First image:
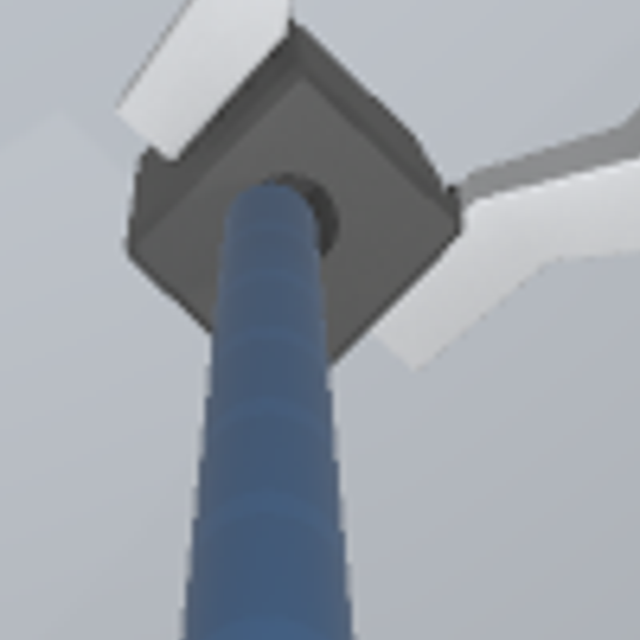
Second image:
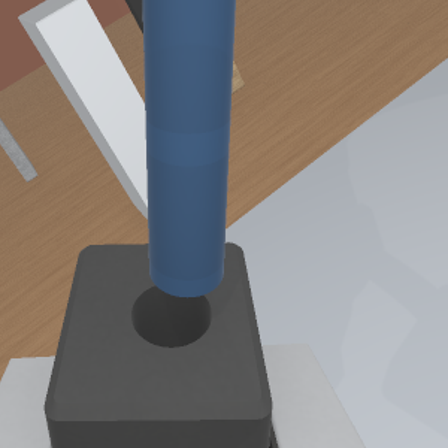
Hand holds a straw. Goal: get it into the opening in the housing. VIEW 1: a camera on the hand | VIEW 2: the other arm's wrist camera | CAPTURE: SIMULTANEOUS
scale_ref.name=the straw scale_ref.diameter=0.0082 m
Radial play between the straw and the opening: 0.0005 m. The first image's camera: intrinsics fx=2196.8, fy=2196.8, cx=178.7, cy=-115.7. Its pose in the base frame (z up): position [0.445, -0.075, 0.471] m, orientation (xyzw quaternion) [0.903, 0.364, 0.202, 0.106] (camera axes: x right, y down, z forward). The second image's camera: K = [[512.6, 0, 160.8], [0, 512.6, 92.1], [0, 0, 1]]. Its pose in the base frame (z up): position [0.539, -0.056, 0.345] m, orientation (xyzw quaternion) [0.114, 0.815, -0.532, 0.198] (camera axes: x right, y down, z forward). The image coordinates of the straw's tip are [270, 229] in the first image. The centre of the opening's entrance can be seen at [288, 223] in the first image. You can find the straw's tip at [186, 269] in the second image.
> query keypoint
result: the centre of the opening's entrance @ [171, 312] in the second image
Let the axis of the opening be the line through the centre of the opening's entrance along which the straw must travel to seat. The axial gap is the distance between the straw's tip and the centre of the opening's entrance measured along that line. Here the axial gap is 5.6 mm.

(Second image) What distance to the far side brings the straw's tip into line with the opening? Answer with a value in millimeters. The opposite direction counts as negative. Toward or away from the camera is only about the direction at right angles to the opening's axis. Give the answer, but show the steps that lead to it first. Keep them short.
The second image: leading end at [186, 269], opening at [171, 312]
The first image: leading end at [270, 229], opening at [288, 223]
Let g be the gap along the axis, d the offset away from the second image's camera, and s the offset to the right in the second image
s ≈ 1.8 mm
In the second image it looks 4.4 mm out along the axis: 0.68 g + 0.73 d - 0.02 s = 4.4
In the first image it looks -1.7 mm across the axis (right is positive): -0.82 d - 0.57 s = -1.7
Solving: g = 5.6 mm, d = 0.8 mm
Answer: -0.8
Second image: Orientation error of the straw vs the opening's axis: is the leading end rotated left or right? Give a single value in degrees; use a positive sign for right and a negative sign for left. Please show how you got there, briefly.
Leading end at [186, 269]
20 mm back along its center line: [187, 104]
If it were straight, that would be at [183, 107]
The difference has a component of 4.8 px right
At about 10.47 px/mm, that's 4.8 / 10.47 = 0.5 mm
Its back end leans asin(0.5 / 20) = 1° that way, so its leading end points left
Answer: -1
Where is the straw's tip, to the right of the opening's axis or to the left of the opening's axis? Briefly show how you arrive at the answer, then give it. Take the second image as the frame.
Leading end at [186, 269], opening at [171, 312]
Gap along the axis ≈ 5.6 mm
Pushed straight in, it lands at [187, 306]
Its miss has a component of 15.7 px right
Scale that way ≈ 8.72 px/mm
Offset = 15.7 / 8.72 = 1.8 mm
Answer: Right
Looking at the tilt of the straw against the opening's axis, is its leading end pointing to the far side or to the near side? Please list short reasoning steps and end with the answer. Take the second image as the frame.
If it were straight, the straw would be seen about 47° from end-on
It's seen about 48° from end-on
Its back end leans 48 - 47 = 1° to the far side, so its leading end points to the near side
Answer: Near side
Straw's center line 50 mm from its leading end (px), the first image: [269, 389]
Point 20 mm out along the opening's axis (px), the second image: [166, 162]
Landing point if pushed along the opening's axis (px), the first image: [268, 216]
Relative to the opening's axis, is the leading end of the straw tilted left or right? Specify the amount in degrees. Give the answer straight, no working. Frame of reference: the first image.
Right, 2°
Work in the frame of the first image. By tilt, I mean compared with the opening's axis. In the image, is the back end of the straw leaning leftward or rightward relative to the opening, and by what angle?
Leftward, 2°
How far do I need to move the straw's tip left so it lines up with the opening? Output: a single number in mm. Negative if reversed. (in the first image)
-1.9
